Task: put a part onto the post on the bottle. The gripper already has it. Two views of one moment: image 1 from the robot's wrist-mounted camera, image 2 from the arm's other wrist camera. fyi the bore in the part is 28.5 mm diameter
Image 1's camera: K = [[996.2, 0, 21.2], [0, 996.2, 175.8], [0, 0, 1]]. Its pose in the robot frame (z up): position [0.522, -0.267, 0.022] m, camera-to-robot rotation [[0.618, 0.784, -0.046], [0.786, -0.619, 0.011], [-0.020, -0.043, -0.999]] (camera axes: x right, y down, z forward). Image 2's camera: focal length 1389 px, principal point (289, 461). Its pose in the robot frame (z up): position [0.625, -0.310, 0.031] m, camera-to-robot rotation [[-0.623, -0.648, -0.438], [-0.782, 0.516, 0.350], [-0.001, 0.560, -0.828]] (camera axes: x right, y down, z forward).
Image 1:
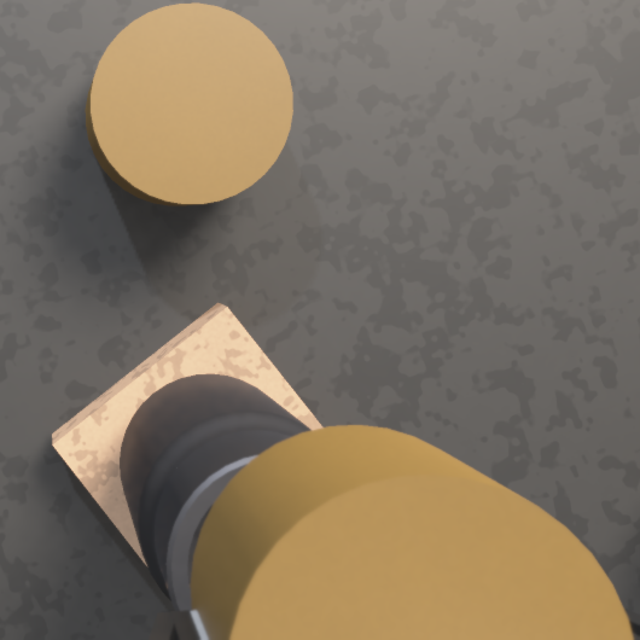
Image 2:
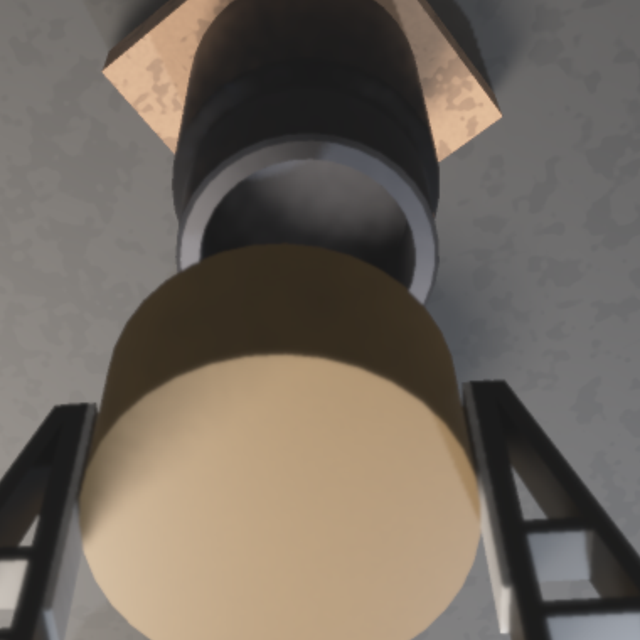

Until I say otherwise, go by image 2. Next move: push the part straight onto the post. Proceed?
Not yet. Shift the part 3 mm right and 5 mm towards the camera. Then guide it straight on.
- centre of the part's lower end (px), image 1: (354, 590)
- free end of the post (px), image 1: (281, 569)
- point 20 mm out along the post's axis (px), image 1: (328, 639)
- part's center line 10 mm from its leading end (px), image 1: (389, 630)
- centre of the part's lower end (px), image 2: (281, 402)
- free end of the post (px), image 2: (307, 262)
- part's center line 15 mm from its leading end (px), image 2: (280, 494)
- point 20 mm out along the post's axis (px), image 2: (309, 356)
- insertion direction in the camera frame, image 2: [0.00, -0.56, 0.83]
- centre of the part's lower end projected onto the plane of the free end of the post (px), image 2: (282, 304)
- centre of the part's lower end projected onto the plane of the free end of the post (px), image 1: (303, 528)
